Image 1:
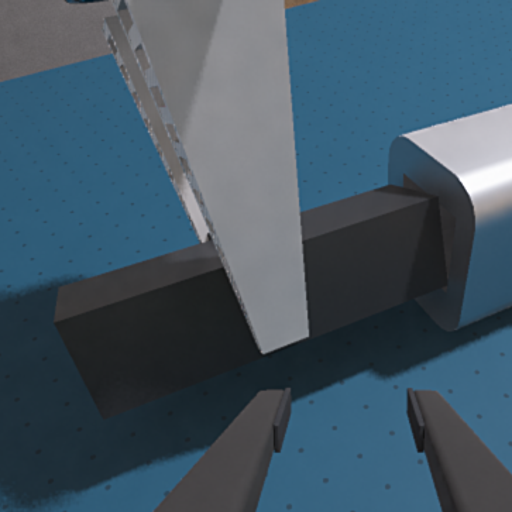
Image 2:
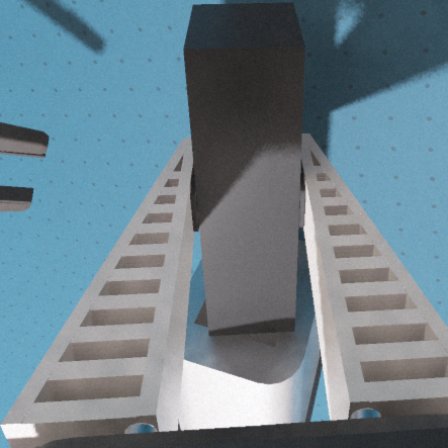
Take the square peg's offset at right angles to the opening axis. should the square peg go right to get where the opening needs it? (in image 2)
no
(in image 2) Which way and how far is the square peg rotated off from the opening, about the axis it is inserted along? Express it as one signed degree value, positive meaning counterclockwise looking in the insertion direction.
+20.3°
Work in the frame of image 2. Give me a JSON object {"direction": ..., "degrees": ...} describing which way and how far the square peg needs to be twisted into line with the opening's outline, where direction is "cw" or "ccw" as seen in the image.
{"direction": "cw", "degrees": 20.3}
